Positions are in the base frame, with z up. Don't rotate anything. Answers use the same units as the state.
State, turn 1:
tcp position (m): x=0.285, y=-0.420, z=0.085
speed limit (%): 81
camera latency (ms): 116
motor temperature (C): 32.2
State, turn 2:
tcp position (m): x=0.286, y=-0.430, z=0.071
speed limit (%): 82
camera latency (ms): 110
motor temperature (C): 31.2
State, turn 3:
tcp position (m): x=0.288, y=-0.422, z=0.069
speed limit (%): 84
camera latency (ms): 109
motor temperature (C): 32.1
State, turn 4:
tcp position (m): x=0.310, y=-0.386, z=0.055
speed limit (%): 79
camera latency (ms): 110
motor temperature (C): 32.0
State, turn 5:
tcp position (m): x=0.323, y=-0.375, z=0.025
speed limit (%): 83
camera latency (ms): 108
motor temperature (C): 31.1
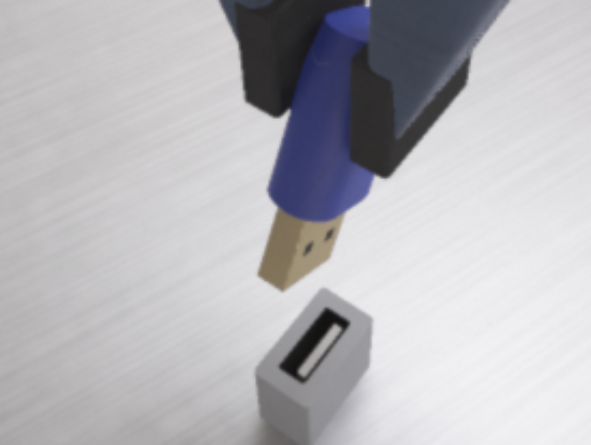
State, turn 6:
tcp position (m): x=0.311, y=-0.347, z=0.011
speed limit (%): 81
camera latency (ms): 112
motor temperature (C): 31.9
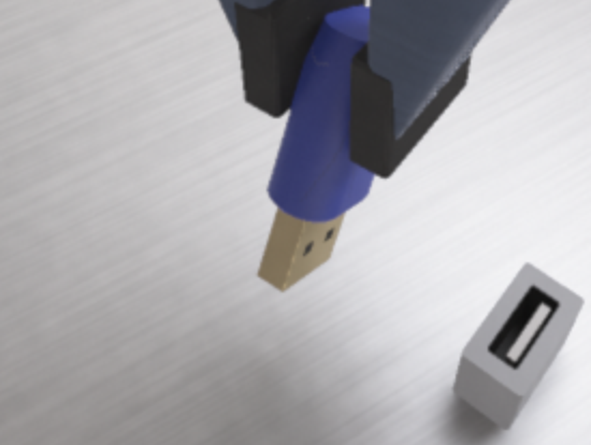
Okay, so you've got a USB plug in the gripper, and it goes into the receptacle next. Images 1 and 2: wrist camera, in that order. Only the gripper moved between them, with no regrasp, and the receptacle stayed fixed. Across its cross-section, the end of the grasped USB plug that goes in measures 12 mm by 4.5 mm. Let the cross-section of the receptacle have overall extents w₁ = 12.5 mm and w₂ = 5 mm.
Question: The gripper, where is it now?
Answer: x=0.311, y=-0.347, z=0.011

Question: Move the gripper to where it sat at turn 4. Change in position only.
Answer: x=-0.001, y=-0.039, z=0.044

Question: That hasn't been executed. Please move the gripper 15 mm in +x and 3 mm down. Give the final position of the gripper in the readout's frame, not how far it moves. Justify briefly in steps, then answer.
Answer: Now at x=0.311, y=-0.347, z=0.011
Move by x=0.015, y=0.000, z=-0.003
x: 0.311 + 0.015 = 0.326
y: -0.347 + 0.000 = -0.347
z: 0.011 - 0.003 = 0.008
Final answer: x=0.326, y=-0.347, z=0.008
